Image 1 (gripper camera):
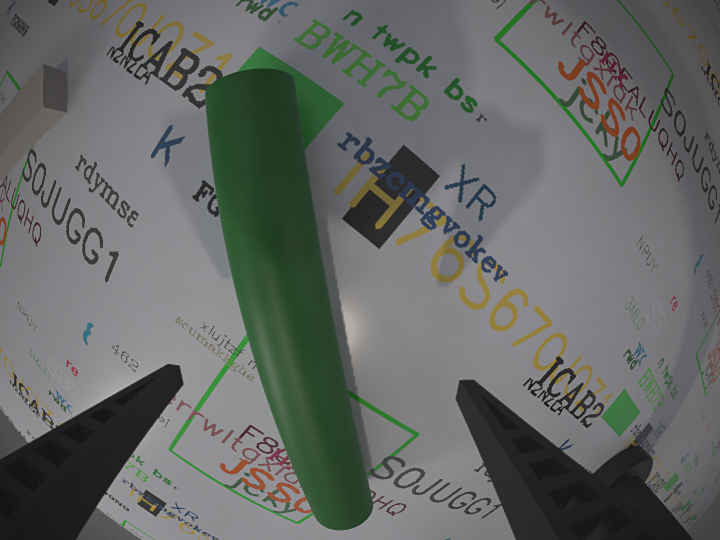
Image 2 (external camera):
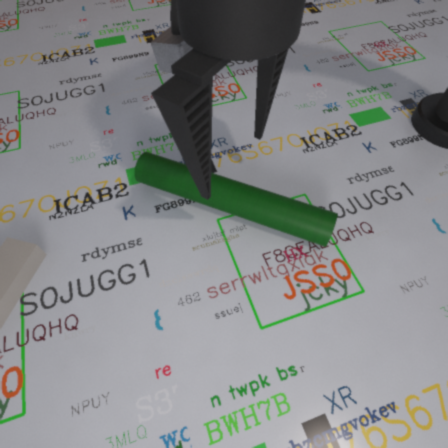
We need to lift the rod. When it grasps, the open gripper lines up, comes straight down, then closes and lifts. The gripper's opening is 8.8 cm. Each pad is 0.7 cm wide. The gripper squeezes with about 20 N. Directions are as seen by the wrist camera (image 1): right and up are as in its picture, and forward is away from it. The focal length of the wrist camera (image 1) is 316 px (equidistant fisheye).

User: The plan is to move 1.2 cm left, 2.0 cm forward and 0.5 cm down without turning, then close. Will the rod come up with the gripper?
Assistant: No

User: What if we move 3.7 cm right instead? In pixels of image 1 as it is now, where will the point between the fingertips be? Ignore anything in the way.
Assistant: [437, 388]

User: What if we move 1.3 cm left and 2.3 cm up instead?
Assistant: [268, 314]

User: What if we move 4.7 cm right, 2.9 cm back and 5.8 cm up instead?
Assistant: [515, 167]

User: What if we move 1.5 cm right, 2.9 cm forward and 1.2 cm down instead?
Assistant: [363, 390]

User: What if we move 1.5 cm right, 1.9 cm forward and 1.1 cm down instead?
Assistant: [362, 398]

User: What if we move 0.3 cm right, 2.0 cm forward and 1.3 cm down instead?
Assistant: [329, 401]

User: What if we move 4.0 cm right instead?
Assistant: [445, 387]
